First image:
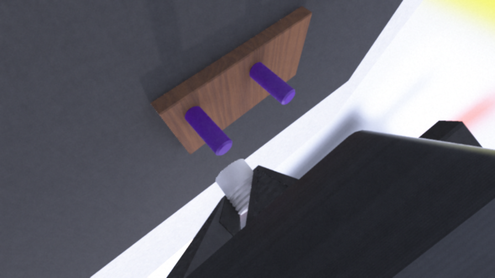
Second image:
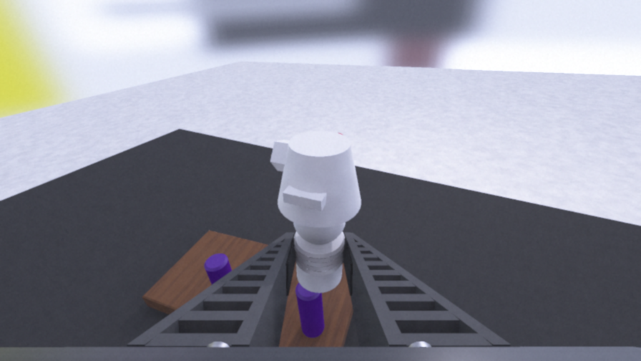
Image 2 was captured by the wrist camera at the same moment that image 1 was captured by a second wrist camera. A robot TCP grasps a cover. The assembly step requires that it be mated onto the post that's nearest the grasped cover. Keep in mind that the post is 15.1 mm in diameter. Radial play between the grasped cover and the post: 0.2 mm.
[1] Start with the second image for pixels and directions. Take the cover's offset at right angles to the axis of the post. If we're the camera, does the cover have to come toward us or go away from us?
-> away from us
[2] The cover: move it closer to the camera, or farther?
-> Farther
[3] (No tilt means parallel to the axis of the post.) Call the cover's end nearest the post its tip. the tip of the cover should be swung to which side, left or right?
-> right
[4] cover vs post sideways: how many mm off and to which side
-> 7.0 mm, right
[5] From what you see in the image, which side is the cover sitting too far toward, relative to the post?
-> The right
